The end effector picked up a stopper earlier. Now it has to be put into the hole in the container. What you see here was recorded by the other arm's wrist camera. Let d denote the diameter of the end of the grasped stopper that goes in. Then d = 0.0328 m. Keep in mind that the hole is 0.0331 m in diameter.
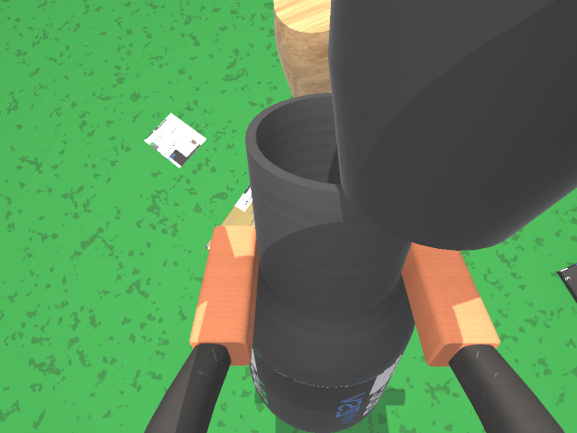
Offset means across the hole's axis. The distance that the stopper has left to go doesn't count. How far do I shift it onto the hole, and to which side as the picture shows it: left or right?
15 mm to the left
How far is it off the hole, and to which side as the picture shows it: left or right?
15 mm to the right
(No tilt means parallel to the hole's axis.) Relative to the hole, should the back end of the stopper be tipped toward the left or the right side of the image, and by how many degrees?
Toward the left side, 3 degrees
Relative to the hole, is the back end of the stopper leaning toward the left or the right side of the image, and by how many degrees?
Toward the right side, 3 degrees
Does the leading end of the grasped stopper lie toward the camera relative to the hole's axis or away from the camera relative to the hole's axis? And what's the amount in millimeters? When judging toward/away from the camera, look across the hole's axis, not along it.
Toward, 15 mm
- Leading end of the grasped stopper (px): (426, 185)
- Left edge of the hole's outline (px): (260, 121)
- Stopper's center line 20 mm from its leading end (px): (491, 30)
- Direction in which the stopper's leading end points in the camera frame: [-0.03, 0.71, 0.70]
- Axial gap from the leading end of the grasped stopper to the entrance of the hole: 2 mm
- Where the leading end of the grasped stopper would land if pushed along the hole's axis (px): (423, 195)
